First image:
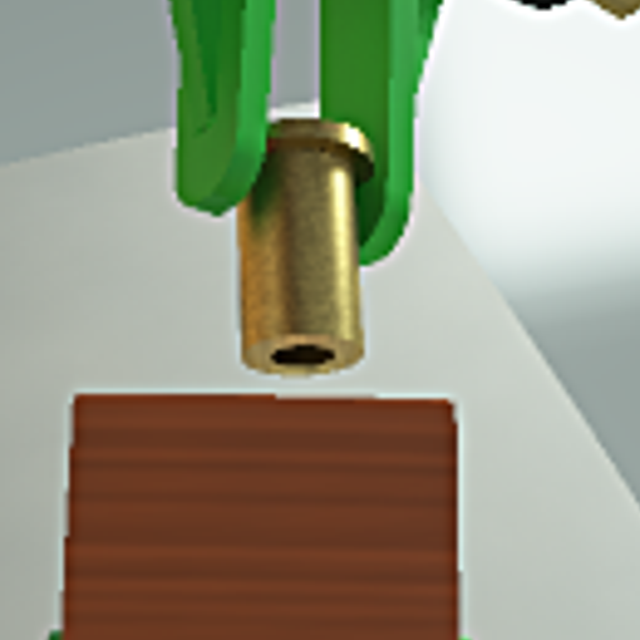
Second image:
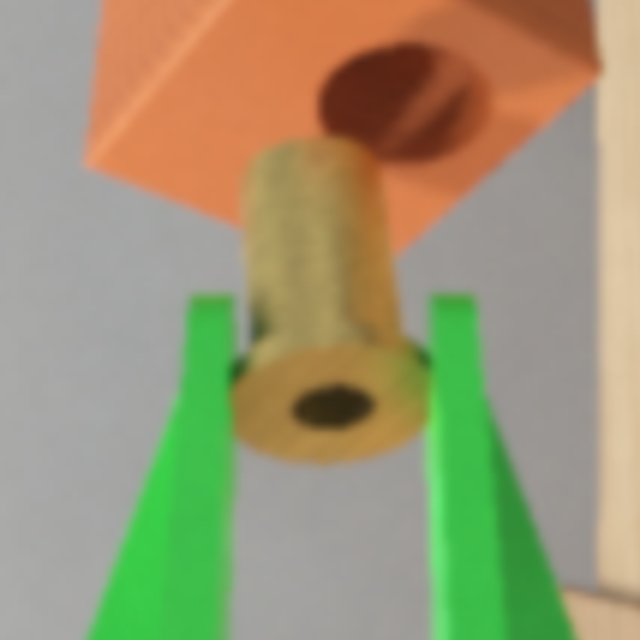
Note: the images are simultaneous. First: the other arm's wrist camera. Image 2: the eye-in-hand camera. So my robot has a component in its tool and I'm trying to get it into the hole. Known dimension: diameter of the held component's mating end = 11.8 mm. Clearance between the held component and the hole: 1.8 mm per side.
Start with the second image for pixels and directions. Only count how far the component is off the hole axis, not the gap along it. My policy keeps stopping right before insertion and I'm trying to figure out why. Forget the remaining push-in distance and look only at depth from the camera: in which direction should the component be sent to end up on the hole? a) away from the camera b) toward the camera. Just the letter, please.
a
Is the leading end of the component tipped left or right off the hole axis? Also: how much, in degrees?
Left, 4 deg
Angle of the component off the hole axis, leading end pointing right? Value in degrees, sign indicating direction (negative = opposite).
-4
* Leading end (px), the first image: (302, 356)
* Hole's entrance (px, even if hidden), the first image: (222, 440)
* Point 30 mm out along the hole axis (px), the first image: (231, 154)
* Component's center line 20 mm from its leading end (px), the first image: (294, 171)
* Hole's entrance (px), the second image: (405, 106)
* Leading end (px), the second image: (311, 185)
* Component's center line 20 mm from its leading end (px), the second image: (331, 389)
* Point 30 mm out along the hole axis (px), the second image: (422, 398)
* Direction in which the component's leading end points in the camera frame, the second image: [-0.09, -0.83, 0.56]
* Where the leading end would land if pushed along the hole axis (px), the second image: (310, 98)
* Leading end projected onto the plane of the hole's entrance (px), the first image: (301, 453)
